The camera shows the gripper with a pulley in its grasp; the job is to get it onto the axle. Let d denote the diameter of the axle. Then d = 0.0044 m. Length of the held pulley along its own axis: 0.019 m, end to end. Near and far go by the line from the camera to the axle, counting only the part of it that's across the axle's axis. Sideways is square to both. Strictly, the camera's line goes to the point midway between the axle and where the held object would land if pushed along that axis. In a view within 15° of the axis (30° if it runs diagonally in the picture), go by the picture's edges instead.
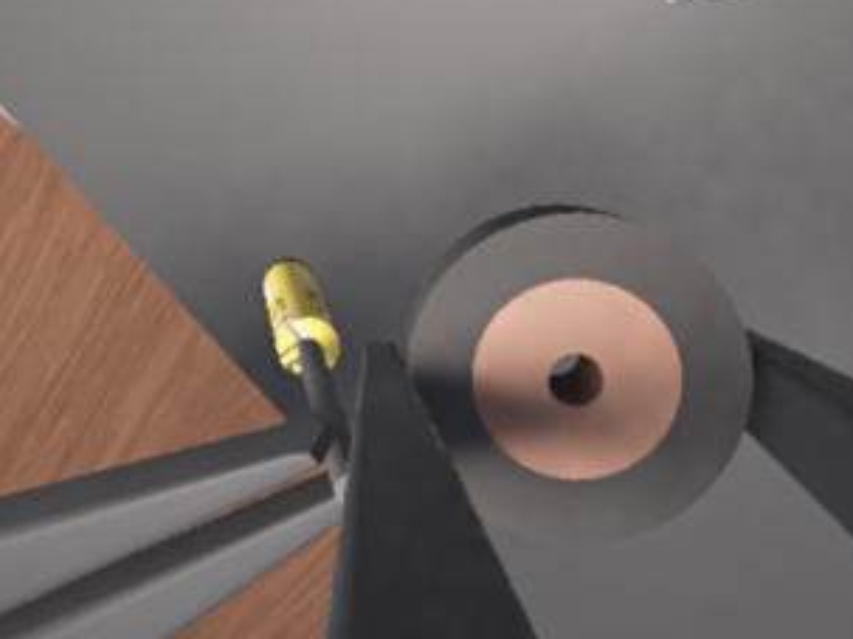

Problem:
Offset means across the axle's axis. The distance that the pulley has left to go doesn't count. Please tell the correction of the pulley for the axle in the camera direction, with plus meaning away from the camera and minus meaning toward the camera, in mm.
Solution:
+4.5 mm

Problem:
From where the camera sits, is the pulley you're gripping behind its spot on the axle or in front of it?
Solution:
In front

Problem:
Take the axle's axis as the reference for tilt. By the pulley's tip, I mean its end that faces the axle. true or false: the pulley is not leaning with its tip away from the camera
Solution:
false

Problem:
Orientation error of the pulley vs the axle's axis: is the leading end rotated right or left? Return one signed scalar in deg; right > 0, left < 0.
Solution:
4

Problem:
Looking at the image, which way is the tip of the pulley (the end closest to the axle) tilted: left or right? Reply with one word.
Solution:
right
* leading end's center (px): (554, 350)
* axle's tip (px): (352, 490)
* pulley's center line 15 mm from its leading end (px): (570, 373)
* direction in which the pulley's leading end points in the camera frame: [0.17, -0.09, 0.98]
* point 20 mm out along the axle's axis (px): (373, 559)
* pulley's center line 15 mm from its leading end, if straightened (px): (591, 388)
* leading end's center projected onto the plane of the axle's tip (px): (546, 343)
